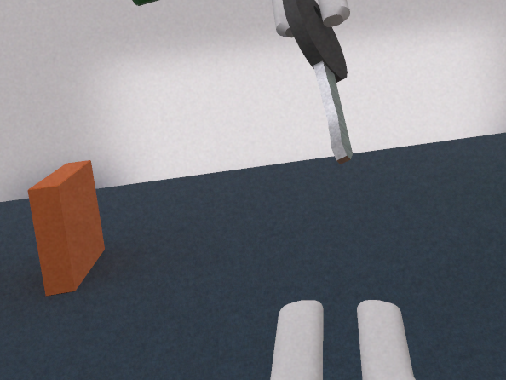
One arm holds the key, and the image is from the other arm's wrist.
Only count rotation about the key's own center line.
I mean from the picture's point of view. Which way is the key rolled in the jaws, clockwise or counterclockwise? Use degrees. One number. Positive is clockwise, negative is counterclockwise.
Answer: -16
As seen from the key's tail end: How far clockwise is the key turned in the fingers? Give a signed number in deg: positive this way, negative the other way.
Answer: 16
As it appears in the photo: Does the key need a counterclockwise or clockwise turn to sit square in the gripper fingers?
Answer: clockwise
